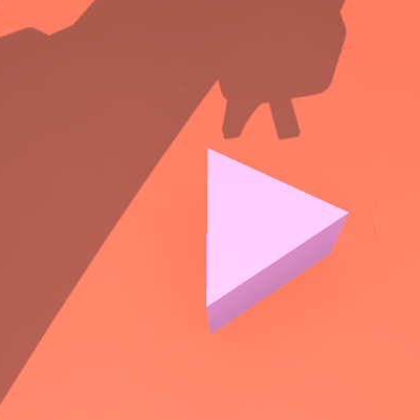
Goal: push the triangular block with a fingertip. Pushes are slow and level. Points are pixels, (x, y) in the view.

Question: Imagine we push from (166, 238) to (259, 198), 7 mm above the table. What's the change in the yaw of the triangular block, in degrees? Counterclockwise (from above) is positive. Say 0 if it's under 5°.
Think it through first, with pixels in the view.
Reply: In the view, it goes mostly right.
The center of mass is at (252, 241). Projected to the push's height, it's at (251, 254).
The push's line passes above the center of mass.
Pushing right, above the center of mass, turns it clockwise.
Answer: -44
